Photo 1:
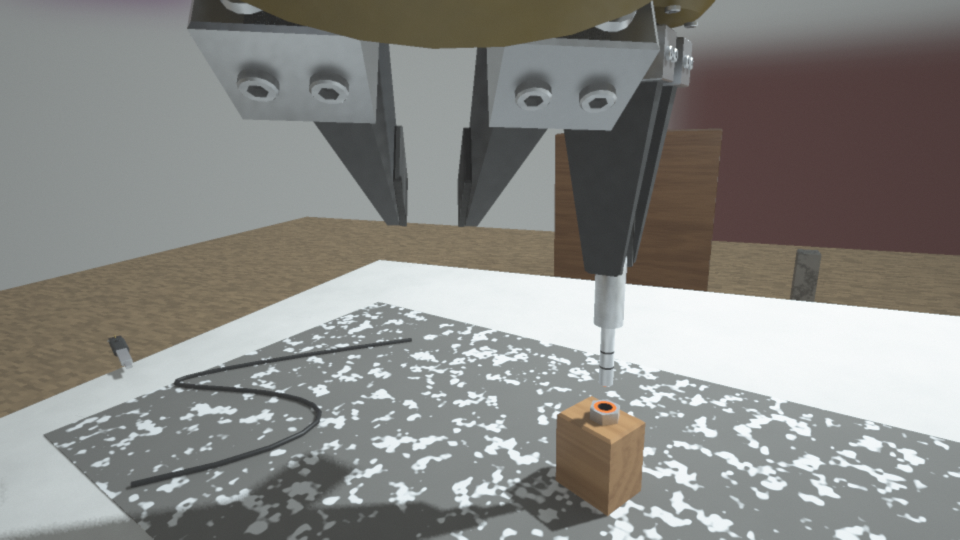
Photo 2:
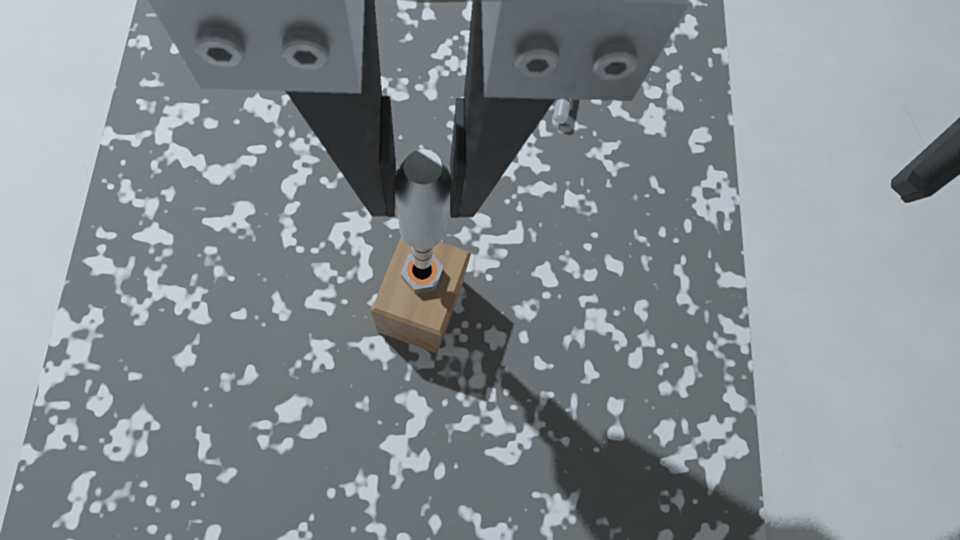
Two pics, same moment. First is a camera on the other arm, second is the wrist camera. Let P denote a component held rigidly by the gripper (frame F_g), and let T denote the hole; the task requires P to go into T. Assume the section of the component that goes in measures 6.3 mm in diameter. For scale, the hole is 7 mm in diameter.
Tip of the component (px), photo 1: (605, 384)
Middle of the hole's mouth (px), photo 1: (605, 406)
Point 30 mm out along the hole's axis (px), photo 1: (607, 347)
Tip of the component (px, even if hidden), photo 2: (422, 259)
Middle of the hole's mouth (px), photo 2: (422, 269)
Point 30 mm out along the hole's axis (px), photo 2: (423, 240)
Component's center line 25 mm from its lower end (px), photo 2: (422, 233)
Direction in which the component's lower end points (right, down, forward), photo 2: [-0.09, 0.29, 0.95]
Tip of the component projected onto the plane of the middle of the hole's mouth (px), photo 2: (422, 270)
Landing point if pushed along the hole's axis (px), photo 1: (604, 406)
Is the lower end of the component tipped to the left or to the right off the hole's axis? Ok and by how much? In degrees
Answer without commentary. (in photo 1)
0°
